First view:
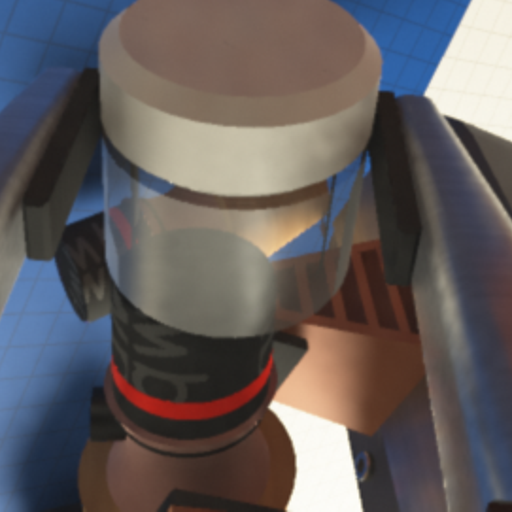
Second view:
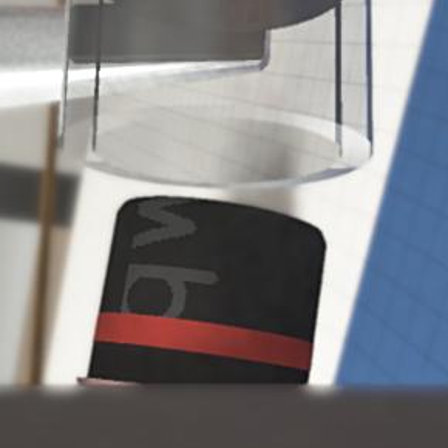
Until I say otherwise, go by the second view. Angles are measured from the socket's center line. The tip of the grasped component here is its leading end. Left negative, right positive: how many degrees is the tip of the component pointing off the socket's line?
8°
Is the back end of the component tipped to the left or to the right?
left
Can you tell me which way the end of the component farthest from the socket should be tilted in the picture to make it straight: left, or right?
Right
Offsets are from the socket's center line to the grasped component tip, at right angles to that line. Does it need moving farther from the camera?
No.
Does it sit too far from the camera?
Yes.
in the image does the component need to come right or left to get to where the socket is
left
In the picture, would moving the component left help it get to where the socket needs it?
Yes
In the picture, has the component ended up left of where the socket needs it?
No
